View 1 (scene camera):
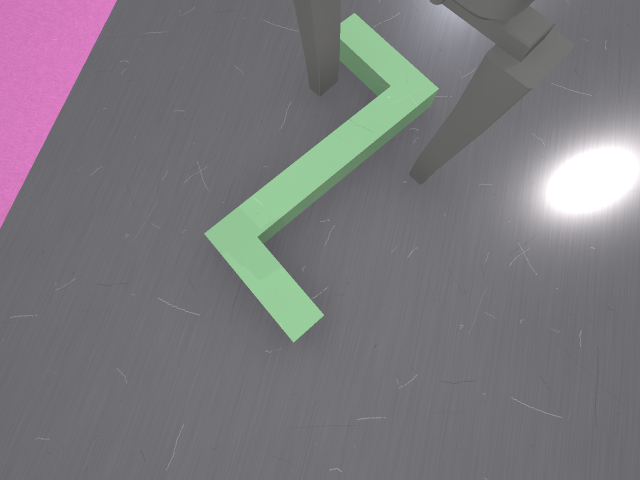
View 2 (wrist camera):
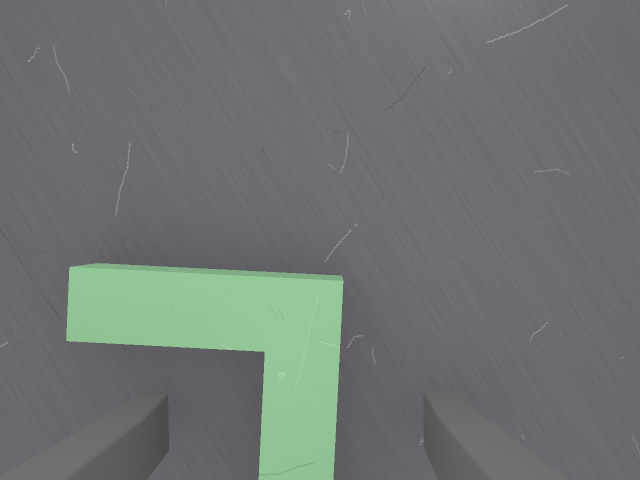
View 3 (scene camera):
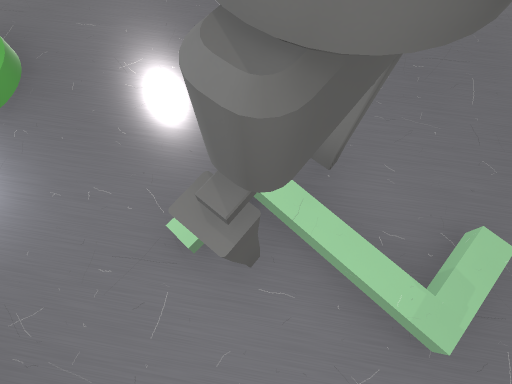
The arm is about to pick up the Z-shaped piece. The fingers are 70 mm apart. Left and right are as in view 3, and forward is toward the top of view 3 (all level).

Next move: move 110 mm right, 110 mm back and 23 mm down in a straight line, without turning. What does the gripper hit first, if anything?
The table
